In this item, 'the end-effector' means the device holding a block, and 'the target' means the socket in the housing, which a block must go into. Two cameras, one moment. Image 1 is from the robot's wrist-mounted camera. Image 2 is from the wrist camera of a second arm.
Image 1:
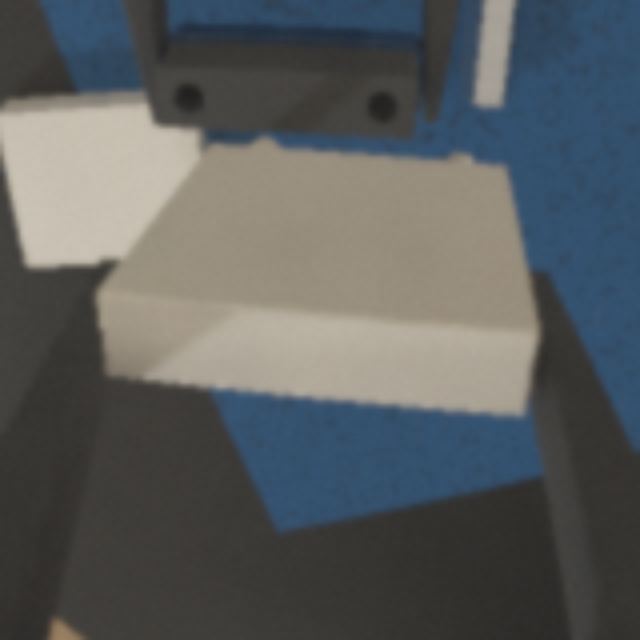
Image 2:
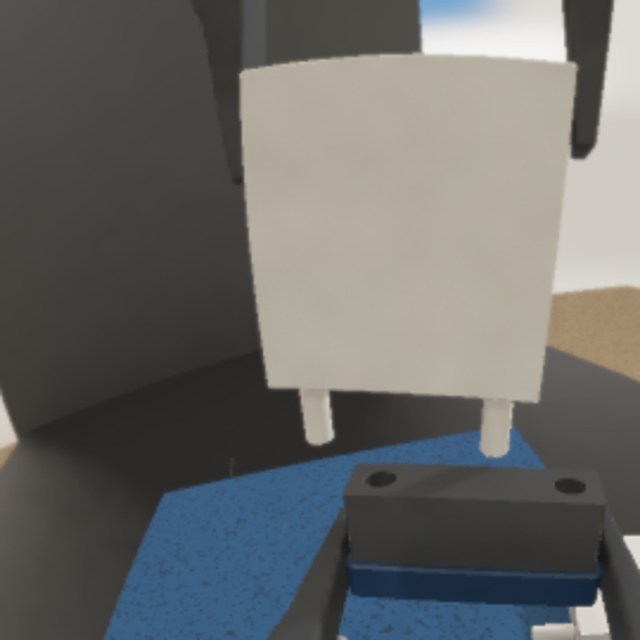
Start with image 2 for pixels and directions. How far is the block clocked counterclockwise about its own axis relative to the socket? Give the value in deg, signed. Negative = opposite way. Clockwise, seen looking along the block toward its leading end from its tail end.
0
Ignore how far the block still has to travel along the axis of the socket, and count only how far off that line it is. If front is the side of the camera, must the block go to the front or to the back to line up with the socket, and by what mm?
To the front, 11.1 mm.
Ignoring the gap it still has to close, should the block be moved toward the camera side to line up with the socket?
Yes
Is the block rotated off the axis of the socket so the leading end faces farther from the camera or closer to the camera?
farther
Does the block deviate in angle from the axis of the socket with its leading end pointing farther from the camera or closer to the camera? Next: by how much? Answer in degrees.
7 deg farther
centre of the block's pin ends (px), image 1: (362, 158)
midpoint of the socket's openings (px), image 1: (284, 102)
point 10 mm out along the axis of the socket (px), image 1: (278, 123)
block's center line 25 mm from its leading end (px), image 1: (349, 206)
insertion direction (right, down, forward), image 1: [0.07, -0.54, 0.84]
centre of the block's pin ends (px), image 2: (404, 444)
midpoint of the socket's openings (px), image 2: (474, 481)
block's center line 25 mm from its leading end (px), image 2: (402, 327)
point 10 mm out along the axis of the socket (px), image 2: (474, 432)
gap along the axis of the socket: 2.7 mm
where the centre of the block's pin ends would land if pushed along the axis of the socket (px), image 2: (405, 456)
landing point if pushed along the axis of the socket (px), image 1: (362, 152)
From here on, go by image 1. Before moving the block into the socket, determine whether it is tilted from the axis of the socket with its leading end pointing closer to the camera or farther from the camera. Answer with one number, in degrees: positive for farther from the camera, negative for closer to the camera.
6
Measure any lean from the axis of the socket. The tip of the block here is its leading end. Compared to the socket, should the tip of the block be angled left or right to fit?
Left.
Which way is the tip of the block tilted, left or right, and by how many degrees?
Right, 4 degrees
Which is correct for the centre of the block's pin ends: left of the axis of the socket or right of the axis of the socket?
right
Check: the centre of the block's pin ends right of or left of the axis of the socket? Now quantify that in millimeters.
15.6 mm right
